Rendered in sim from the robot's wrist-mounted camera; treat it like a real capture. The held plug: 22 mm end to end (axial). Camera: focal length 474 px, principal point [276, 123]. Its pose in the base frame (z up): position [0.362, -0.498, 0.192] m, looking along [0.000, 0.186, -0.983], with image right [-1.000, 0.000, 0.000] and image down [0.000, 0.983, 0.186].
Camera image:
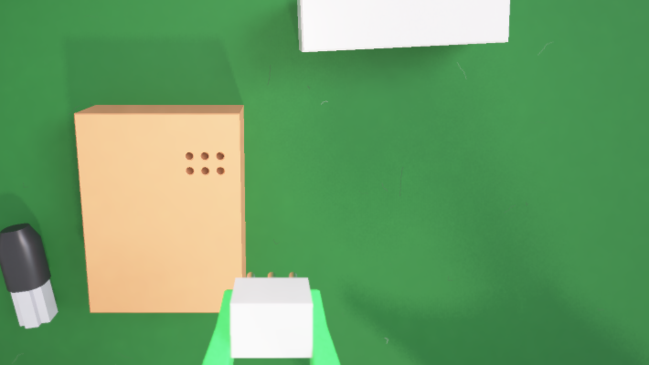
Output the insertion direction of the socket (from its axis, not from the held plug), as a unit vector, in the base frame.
[0.00, 0.00, -1.00]
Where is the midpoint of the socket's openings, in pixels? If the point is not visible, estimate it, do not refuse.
[204, 163]
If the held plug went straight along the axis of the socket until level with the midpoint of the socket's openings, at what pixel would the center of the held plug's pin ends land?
[273, 215]
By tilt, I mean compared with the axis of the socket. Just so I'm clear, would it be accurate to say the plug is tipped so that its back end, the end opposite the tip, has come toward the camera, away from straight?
Yes
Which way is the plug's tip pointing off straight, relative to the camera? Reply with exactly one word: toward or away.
away
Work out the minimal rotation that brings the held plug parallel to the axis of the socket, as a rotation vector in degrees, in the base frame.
[-6, 0, 0]
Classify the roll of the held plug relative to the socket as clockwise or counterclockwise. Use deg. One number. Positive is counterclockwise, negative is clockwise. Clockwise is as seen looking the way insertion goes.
0
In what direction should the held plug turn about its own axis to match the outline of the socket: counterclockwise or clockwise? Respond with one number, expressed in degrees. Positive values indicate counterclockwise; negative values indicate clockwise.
0
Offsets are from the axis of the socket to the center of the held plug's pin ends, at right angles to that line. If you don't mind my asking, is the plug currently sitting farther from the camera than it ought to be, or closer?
farther
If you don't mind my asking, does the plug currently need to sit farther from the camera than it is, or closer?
closer
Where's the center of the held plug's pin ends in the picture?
[271, 286]
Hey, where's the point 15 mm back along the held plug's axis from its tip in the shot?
[271, 315]
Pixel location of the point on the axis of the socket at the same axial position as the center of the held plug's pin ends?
[175, 215]
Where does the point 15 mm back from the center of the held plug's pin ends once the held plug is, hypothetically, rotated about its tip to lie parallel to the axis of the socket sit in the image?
[271, 323]
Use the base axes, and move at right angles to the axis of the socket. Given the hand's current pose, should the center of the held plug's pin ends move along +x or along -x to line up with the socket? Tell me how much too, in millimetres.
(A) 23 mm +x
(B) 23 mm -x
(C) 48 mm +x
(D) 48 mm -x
A
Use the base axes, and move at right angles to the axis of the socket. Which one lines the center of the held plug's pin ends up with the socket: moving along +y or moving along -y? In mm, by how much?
18 mm -y
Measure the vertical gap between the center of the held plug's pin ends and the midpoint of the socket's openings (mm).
45
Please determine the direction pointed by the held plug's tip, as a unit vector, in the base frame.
[0.01, 0.11, -0.99]
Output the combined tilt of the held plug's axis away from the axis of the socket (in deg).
6
